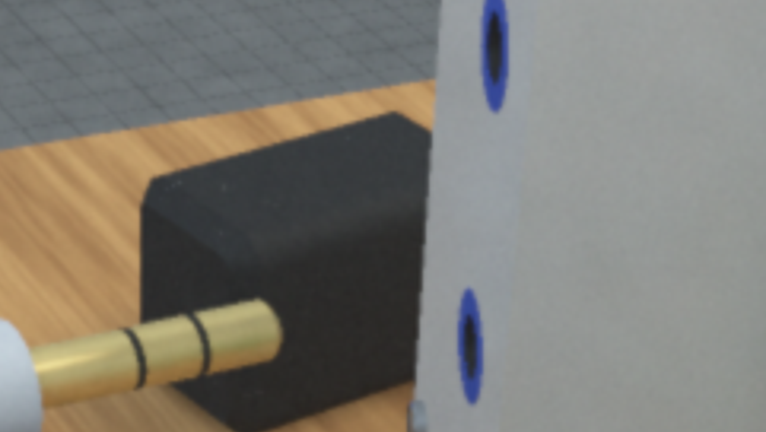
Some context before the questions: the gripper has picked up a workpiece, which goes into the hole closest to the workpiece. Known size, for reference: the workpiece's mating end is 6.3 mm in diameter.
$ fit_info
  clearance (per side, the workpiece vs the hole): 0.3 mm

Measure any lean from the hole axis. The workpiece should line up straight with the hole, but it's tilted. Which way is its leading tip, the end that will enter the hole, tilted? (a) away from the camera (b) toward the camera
a
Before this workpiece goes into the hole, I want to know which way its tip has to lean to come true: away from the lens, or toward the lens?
Toward the lens
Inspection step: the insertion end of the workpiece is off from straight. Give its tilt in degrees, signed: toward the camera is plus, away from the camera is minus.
-20°
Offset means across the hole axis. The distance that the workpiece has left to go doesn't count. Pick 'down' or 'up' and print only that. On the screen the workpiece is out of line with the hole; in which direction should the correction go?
down
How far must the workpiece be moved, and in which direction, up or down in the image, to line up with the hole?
2.8 mm down
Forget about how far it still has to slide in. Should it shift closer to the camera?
Yes
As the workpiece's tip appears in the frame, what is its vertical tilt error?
Tip tilted up
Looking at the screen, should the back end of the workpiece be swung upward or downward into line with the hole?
upward
